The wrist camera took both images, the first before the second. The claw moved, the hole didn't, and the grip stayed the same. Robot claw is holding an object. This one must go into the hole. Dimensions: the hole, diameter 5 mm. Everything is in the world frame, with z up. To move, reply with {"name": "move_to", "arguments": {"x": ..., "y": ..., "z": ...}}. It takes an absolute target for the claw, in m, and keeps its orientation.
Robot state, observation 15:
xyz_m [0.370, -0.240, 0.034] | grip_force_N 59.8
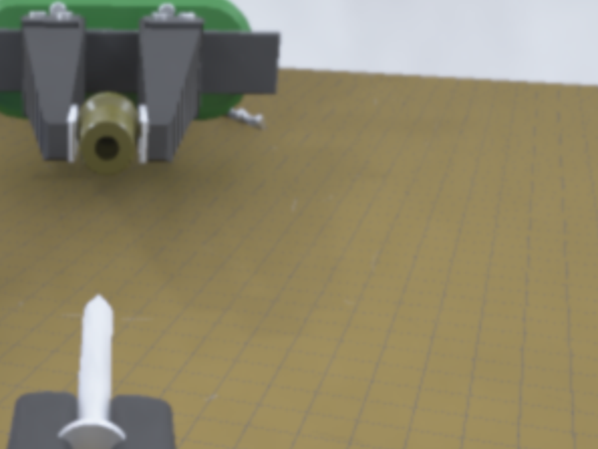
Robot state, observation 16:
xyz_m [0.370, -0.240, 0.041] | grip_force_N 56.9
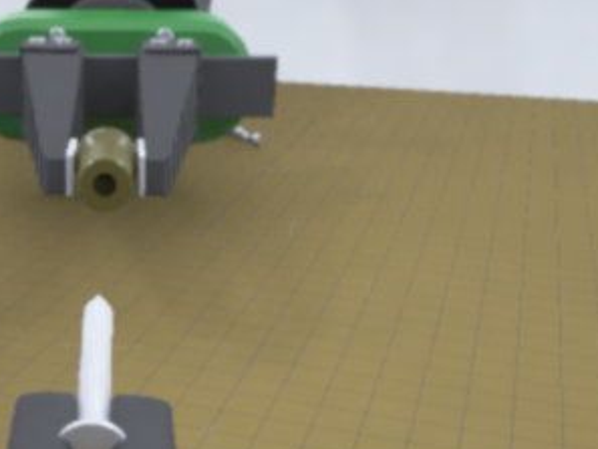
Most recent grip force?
56.9 N
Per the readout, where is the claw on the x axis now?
0.370 m
